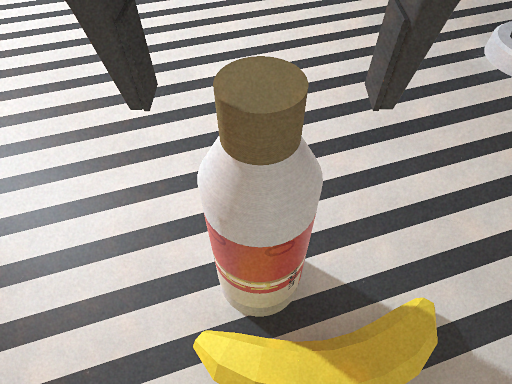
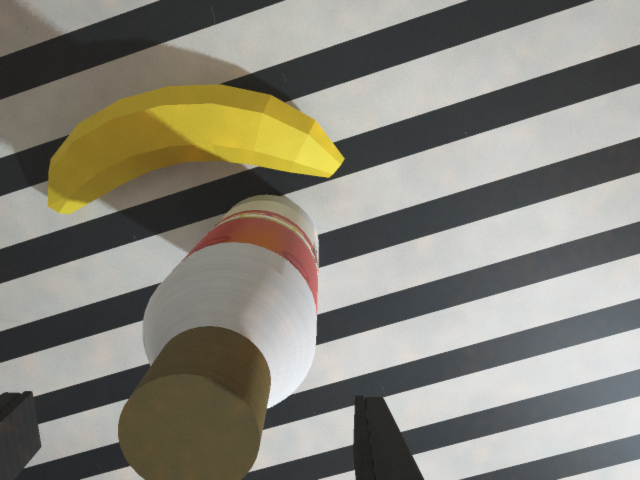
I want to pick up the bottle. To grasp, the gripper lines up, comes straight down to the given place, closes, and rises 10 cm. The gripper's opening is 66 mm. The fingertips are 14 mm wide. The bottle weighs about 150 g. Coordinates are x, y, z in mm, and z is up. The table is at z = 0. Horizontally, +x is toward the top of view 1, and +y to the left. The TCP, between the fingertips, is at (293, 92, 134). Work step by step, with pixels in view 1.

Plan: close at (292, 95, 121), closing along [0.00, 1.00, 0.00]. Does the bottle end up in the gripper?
Open fingertips: (154, 131) and (350, 131)
Their height above the table: 121 mm
Way in: clear.
The fingers overlap it by 19 mm from their tips.
Width at the pads: 28 mm
Once gripped, the pads press on it head-on.
Weight: about 150 g
Center of mass: (259, 225), 1 mm horizontally from the middle of where it's gripped
The pads can hold that.
Answer: Yes
